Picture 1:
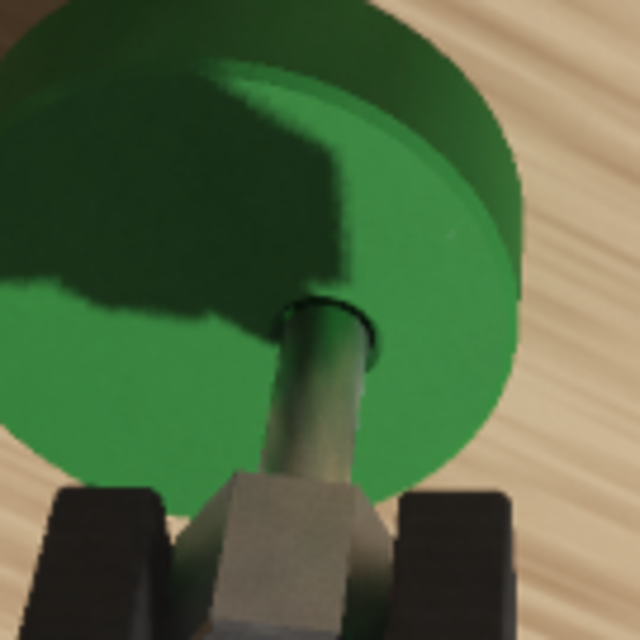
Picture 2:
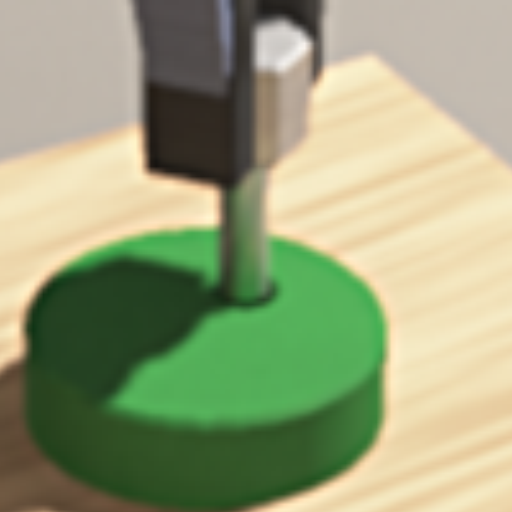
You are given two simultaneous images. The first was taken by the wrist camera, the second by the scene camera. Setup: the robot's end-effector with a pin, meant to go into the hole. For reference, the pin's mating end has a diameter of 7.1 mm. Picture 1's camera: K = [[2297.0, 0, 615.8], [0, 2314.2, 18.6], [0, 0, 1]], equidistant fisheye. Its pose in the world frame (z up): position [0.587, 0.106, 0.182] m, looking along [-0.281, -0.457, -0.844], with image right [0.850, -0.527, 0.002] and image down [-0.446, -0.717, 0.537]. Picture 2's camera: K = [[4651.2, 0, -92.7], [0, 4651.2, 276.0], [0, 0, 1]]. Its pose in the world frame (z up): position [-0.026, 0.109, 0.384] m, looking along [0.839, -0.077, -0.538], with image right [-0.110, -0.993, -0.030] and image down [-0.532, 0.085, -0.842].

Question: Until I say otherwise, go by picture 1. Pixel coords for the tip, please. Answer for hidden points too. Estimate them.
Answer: (325, 338)

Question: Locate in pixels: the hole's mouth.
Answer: (325, 340)

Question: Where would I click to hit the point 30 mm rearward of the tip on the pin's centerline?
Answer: (284, 607)

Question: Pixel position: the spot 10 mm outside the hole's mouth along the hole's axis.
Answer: (313, 422)

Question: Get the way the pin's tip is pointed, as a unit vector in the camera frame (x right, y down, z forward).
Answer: [0.00, -0.54, 0.84]

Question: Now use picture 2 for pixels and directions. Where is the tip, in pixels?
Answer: (242, 288)

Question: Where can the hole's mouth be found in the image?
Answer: (244, 290)

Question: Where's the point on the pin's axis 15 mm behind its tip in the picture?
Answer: (243, 195)

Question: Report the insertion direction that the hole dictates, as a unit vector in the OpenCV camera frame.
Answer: [0.03, 0.84, 0.54]

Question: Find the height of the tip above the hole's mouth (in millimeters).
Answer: 0 mm

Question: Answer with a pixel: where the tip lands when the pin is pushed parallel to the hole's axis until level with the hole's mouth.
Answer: (242, 289)

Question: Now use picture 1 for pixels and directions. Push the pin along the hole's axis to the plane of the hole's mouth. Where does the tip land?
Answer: (325, 337)
